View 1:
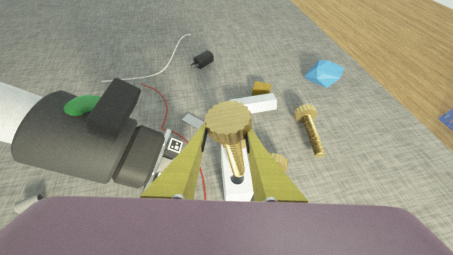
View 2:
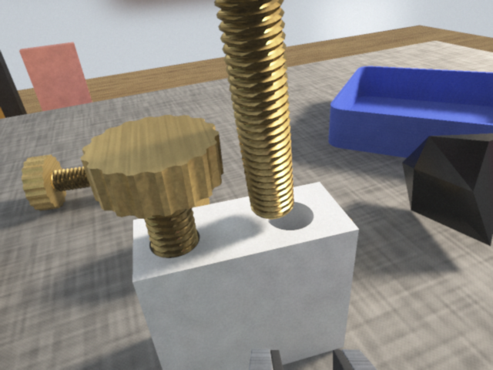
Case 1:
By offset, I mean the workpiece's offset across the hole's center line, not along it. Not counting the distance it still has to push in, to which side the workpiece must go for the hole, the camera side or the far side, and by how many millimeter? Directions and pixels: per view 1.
To the camera side, 6.1 mm.

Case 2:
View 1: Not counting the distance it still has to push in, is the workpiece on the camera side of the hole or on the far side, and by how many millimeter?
On the far side, 6.1 mm.

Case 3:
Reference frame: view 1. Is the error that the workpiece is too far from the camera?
Yes

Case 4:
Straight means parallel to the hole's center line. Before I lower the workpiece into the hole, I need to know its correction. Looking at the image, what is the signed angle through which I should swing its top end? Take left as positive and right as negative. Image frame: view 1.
-11°

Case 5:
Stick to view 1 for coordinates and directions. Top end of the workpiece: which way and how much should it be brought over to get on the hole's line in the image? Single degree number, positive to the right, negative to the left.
11°

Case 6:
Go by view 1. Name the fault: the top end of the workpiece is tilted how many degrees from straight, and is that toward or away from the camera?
3 degrees away from the camera
